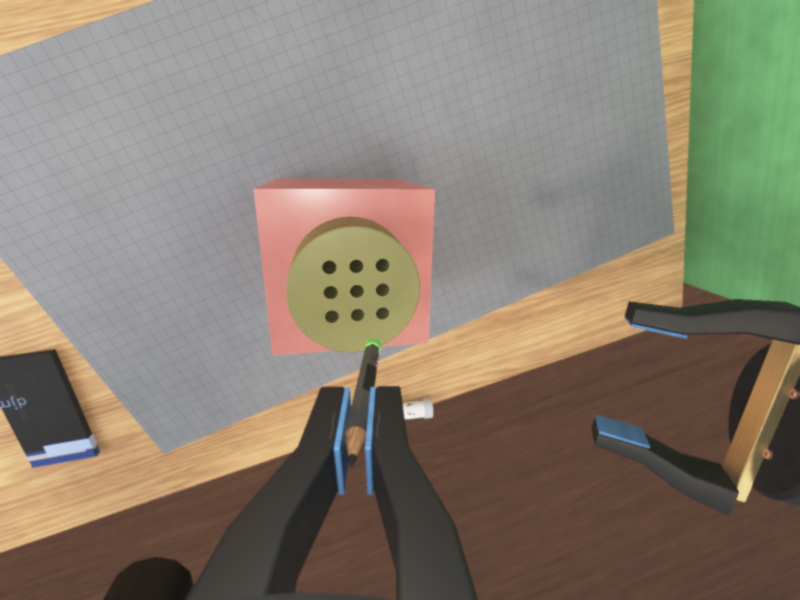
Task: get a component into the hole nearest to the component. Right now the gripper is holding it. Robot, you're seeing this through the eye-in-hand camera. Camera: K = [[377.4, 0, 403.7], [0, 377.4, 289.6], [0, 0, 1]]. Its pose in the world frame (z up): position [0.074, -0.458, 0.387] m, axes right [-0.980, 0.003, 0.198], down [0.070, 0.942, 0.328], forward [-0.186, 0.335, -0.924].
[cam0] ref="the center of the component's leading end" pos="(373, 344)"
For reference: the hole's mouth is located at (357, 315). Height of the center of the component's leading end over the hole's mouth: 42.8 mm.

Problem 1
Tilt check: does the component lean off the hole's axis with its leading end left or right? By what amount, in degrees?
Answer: right, 8°

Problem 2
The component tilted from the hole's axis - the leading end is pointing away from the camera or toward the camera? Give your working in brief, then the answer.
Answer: Leading end at (373, 344)
50 mm back along its center line: (365, 385)
If it were straight, that would be at (388, 400)
The difference has a component of 18.5 px toward the camera
At about 2.07 px/mm, that's 18.5 / 2.07 = 8.9 mm
Its rear end leans asin(8.9 / 50) = 10° that way, so its leading end points away from the camera
Answer: away

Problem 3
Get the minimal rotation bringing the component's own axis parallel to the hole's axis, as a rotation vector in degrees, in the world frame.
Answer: [-9, -10, 0]

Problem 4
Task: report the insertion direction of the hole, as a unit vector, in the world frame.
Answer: [0.00, 0.00, -1.00]

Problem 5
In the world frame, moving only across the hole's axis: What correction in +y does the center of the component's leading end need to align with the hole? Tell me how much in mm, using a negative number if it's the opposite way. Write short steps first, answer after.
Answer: Move right ≈ -4.9 mm, along [-0.98, -0.17, 0.00]
Move away from the camera ≈ -0.1 mm, along [-0.17, 0.98, 0.00]
y: -4.9 × -0.17 + -0.1 × 0.98 = 0.7 mm
Answer: 0.7

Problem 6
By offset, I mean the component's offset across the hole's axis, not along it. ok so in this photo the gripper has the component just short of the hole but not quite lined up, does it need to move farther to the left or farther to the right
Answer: farther to the left

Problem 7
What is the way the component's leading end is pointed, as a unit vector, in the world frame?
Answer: [-0.18, 0.15, -0.97]
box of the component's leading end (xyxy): [367, 338, 379, 349]
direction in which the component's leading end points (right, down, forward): [-0.02, -0.19, 0.98]
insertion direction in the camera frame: [-0.20, -0.33, 0.92]
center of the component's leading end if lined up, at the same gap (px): (364, 346)
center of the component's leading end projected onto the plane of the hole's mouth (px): (365, 313)
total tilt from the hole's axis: 13°
